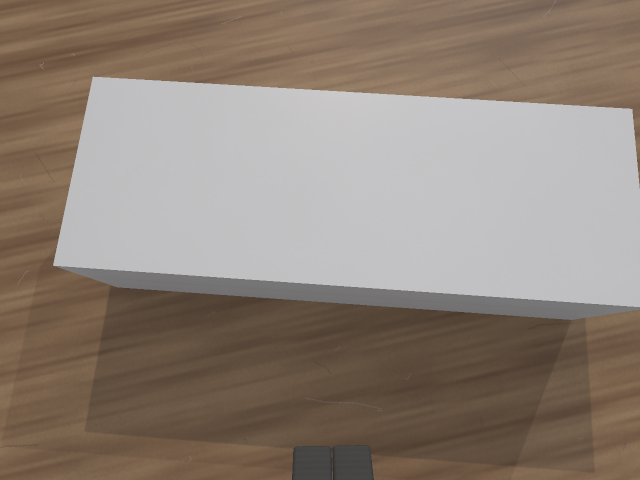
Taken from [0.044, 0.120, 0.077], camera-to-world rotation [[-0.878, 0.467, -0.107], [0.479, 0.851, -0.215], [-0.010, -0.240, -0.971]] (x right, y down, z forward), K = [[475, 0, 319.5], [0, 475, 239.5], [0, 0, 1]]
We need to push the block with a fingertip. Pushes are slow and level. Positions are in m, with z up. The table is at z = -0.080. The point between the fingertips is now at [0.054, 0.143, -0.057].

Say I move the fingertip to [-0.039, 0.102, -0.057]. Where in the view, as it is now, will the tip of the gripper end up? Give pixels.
[537, 166]

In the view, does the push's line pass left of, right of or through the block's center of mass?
Right of it

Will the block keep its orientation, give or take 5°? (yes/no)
no

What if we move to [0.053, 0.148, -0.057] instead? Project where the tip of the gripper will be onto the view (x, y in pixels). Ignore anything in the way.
[345, 470]
